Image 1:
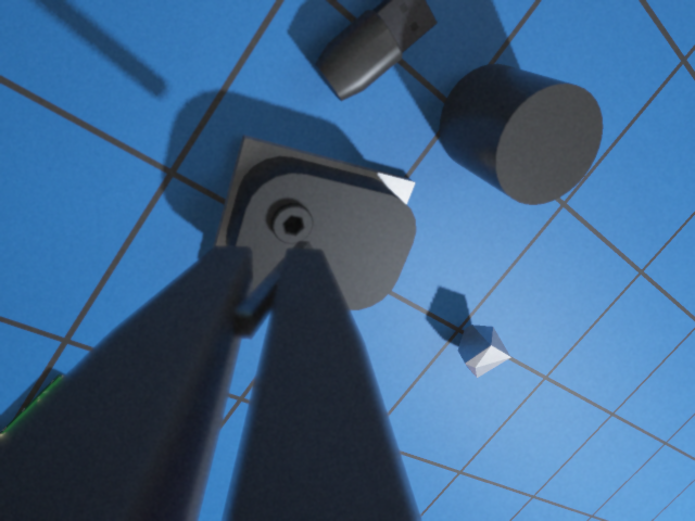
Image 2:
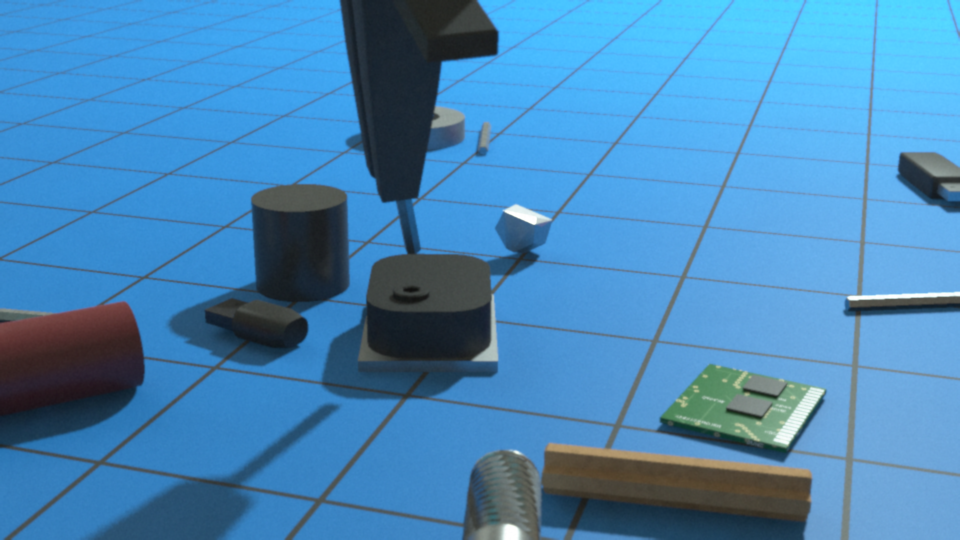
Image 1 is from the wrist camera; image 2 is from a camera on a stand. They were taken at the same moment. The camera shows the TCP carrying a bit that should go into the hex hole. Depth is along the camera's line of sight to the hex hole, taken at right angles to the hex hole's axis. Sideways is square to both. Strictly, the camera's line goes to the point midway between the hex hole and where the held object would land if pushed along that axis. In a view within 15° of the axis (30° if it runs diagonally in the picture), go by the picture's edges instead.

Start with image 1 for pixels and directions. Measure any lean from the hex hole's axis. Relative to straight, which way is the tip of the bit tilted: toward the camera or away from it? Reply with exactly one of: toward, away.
away
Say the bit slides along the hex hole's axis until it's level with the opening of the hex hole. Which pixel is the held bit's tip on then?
(292, 228)
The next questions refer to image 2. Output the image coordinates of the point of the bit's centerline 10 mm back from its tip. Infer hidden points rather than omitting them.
(408, 225)
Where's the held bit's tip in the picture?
(413, 249)
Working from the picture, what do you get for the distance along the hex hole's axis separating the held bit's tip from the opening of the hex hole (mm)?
12.1 mm
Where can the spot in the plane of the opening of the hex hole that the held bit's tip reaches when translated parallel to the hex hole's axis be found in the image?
(413, 289)
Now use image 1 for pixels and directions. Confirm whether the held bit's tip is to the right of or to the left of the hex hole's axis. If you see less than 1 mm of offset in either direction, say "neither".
neither
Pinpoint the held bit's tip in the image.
(304, 249)
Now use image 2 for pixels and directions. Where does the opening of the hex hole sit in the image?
(411, 289)
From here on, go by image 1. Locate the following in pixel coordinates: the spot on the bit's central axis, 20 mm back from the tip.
(285, 272)
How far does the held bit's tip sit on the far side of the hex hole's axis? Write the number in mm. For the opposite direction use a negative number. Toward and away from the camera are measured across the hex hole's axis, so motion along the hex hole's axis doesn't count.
0.5
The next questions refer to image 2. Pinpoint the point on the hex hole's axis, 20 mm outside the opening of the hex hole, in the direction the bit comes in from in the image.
(410, 223)
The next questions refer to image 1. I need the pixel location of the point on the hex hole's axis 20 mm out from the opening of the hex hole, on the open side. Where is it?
(314, 262)
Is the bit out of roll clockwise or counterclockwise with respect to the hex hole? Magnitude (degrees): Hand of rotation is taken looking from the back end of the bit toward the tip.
counterclockwise, 17°
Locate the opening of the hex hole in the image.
(293, 225)
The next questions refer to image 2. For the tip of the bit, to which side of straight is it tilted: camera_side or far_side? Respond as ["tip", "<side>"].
["tip", "far_side"]
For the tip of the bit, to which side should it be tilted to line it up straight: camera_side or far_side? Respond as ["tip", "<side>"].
["tip", "camera_side"]
